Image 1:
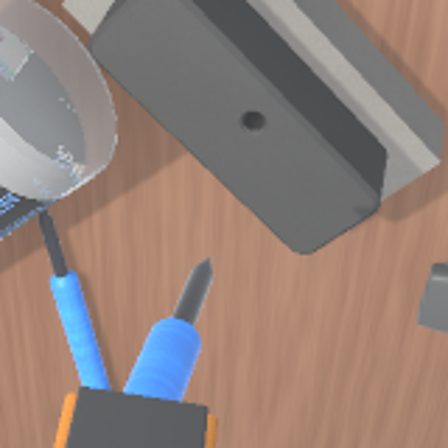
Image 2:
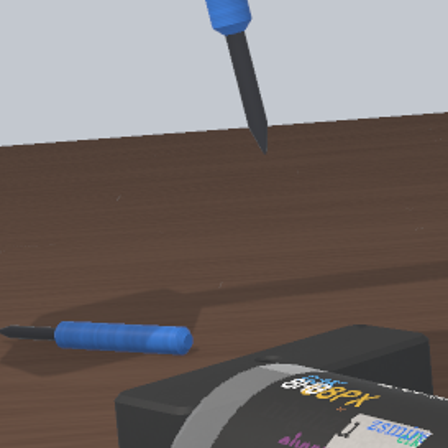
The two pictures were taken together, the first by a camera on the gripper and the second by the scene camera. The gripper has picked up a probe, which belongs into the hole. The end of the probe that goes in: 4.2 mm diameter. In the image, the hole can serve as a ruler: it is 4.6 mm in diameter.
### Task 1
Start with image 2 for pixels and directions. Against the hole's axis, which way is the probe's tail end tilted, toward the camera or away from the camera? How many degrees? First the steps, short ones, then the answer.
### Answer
If it were straight, the probe would be seen about 83° from end-on
It's seen about 84° from end-on
Its tail end leans 84 - 83 = 1° away from the camera, so its tip points toward the camera
Final answer: away, 1 degree

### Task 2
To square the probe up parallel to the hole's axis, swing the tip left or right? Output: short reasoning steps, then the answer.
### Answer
Tip at [265, 154]
30 mm back along its center line: [230, 14]
If it were straight, that would be at [252, 11]
The difference has a component of 23.1 px left
At about 4.81 px/mm, that's 23.1 / 4.81 = 4.8 mm
Its tail end leans asin(4.8 / 30) = 9° that way, so its tip points right
Final answer: left
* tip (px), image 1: [208, 258]
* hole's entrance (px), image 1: [253, 122]
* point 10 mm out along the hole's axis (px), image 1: [245, 147]
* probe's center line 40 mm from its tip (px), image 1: [157, 383]
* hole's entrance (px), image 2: [268, 359]
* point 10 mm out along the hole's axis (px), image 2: [264, 312]
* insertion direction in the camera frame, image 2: [0.08, 0.99, 0.08]
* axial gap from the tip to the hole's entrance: 43.5 mm
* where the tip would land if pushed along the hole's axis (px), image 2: [283, 358]
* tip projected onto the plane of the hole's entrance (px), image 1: [250, 136]
